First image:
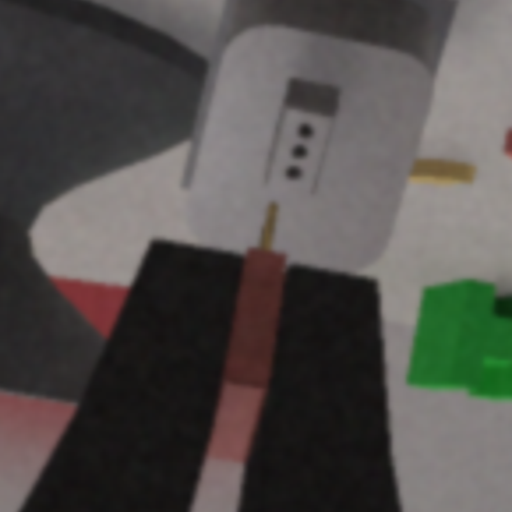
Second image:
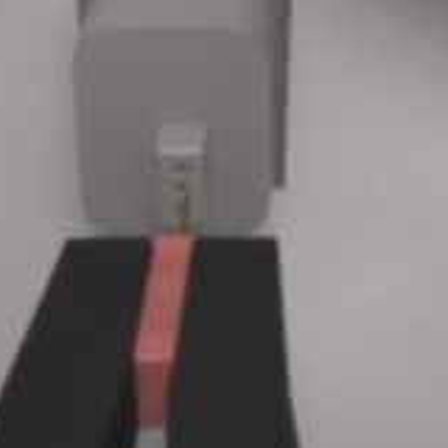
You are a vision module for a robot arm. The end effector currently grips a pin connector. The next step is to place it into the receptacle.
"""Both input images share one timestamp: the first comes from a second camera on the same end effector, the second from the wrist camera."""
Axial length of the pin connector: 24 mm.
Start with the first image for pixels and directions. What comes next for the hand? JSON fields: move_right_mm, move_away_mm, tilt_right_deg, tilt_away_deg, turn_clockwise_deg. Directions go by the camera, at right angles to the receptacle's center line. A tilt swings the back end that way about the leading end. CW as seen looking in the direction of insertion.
{"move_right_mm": 1.8, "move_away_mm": -2.8, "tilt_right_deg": 0, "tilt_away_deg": 0, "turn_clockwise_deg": 0}
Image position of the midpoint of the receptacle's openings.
(299, 152)
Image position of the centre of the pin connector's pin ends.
(267, 227)
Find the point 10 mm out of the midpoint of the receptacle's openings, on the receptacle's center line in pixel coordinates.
(289, 220)
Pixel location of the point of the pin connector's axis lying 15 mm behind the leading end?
(247, 345)
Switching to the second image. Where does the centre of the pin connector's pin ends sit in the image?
(186, 216)
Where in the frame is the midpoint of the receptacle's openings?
(180, 188)
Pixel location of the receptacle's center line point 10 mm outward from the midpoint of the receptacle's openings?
(169, 252)
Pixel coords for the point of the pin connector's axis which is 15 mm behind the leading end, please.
(168, 324)
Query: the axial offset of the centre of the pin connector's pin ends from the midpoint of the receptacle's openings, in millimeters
8
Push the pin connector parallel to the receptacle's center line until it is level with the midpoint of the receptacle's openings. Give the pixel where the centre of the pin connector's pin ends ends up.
(195, 166)
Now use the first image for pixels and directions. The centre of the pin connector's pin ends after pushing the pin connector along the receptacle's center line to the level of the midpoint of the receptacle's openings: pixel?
(276, 172)
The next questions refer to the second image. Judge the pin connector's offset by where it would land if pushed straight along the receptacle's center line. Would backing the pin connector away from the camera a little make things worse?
No
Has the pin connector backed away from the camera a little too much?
No
